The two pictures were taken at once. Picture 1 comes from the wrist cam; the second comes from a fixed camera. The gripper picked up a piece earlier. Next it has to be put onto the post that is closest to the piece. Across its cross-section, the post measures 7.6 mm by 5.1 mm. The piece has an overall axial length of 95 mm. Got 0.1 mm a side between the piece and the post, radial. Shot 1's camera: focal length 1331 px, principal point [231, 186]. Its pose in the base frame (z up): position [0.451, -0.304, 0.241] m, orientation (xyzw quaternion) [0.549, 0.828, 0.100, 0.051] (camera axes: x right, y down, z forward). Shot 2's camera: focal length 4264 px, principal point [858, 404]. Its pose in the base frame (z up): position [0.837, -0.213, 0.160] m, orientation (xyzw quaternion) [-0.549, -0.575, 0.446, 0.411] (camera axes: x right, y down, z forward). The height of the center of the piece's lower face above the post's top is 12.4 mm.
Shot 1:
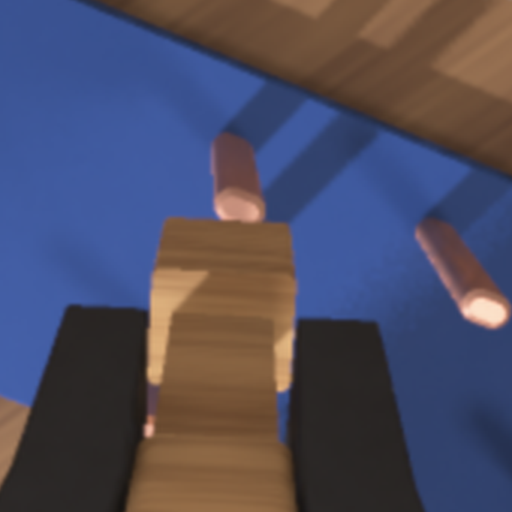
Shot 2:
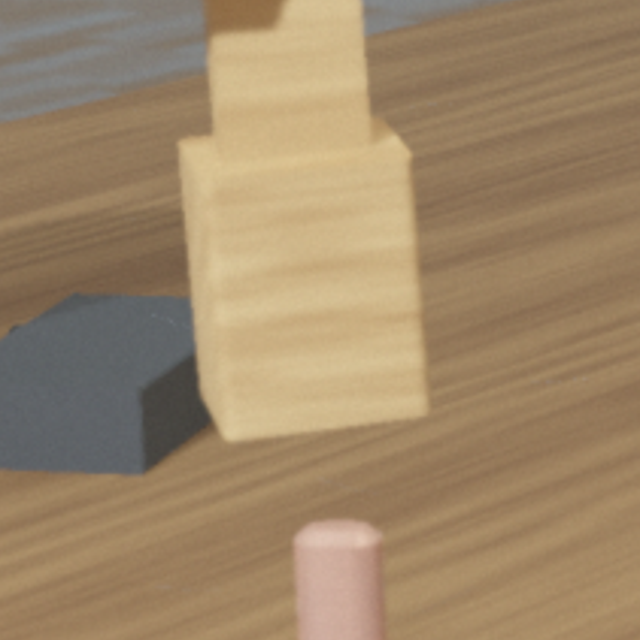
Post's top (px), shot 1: [240, 209]
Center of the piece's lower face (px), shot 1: [224, 271]
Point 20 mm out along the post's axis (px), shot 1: [245, 246]
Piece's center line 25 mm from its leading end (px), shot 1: [221, 339]
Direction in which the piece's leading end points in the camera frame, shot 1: [0.01, -0.26, 0.97]
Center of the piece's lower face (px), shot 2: [315, 406]
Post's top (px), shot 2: [337, 526]
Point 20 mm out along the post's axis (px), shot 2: [325, 301]
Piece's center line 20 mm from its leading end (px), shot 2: [296, 175]
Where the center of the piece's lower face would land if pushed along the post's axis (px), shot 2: [323, 547]
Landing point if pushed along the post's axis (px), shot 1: [223, 246]
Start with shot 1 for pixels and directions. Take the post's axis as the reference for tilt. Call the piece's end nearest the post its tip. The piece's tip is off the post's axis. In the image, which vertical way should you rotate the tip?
Down
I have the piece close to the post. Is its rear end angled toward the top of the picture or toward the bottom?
Bottom
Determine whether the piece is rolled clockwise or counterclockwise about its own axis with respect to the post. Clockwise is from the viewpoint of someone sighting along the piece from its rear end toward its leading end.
Counterclockwise
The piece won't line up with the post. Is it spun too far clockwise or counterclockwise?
It's spun 20° too far counterclockwise.
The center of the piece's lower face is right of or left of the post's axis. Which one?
Left
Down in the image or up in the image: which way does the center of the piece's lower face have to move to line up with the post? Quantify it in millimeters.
5.5 mm up
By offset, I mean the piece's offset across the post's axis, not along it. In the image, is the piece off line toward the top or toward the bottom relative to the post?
Toward the bottom
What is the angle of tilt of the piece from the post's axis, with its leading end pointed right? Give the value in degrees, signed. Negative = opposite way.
2
